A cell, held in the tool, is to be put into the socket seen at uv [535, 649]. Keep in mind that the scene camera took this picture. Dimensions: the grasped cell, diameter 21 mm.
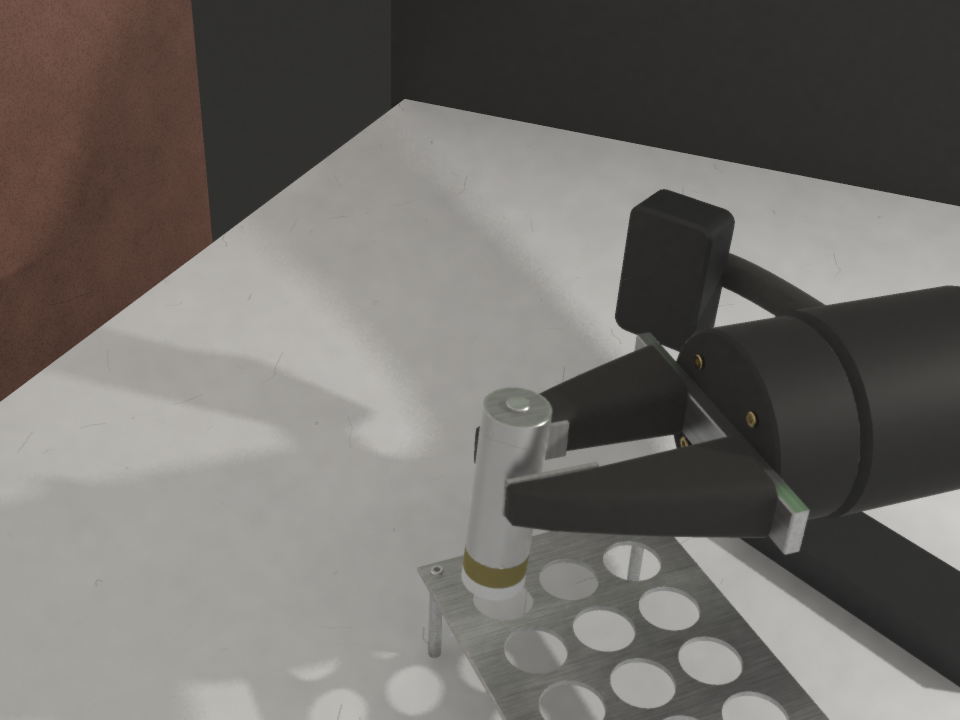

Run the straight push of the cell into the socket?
No. Tilt the cell's top 3 degrees left, pivoting on its tip. Move the cell 16 mm right and 3 mm closer to the camera. Then slide it straight in.

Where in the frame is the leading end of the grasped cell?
[492, 578]

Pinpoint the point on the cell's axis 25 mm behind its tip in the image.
[501, 521]

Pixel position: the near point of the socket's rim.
[534, 673]

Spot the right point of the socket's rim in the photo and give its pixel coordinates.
[567, 652]

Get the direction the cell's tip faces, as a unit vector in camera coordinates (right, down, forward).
[-0.10, 0.83, 0.54]

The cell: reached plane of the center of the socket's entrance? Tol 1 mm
no

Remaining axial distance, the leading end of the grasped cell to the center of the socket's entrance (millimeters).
28 mm

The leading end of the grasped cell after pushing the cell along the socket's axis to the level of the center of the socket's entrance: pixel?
[489, 638]
